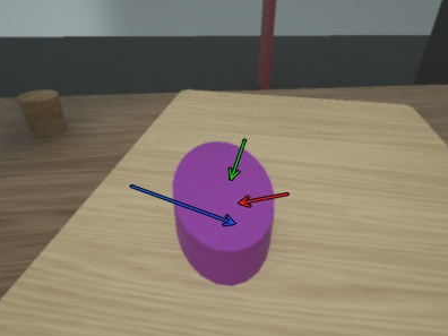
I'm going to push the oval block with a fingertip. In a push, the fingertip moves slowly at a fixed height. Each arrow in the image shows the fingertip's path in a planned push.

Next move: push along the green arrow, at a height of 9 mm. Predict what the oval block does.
It slides along with almost no turn.
